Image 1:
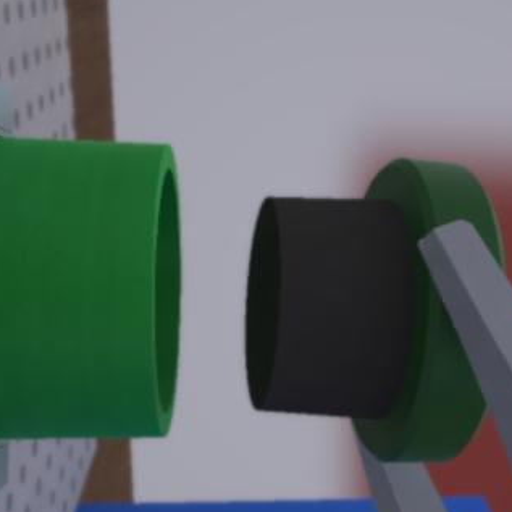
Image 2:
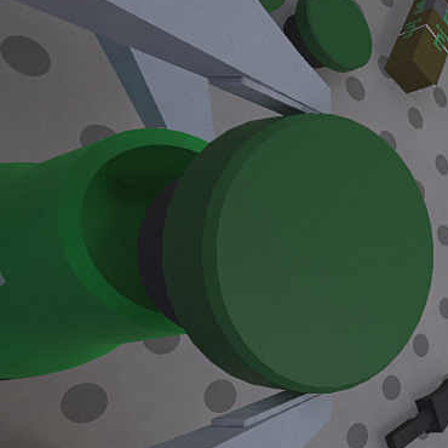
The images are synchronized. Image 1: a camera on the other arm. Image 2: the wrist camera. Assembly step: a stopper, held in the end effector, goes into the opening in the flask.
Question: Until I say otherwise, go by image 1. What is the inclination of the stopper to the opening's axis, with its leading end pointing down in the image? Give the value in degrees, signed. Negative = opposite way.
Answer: -2
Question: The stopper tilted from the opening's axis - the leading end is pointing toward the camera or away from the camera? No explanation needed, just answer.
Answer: toward
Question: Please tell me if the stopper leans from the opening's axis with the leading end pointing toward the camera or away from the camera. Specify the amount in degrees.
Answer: toward, 9 degrees
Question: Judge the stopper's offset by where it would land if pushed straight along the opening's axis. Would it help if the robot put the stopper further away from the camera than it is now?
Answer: No
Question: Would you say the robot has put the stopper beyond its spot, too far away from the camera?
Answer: Yes
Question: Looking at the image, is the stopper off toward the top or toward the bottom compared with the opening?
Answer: It's off toward the bottom of the image.
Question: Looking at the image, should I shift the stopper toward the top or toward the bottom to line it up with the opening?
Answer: Shift it toward the top of the image.
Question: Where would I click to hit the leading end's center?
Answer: (260, 303)
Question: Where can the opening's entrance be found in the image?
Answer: (169, 291)
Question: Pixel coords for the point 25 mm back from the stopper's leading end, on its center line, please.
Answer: (443, 312)
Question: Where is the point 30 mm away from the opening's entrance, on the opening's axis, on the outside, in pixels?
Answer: (416, 295)
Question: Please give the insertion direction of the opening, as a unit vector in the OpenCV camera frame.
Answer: [-0.99, -0.01, -0.15]
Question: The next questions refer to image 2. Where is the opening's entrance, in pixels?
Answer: (183, 230)
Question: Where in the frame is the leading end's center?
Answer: (229, 253)
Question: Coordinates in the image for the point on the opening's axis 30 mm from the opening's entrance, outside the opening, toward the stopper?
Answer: (310, 198)
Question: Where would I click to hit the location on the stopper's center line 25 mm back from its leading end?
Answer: (345, 254)
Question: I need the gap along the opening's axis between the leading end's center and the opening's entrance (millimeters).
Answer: 10.9 mm
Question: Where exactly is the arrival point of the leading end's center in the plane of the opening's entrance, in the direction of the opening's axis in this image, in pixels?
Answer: (186, 262)
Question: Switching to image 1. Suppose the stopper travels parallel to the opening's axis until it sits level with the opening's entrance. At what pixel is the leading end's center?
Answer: (173, 302)
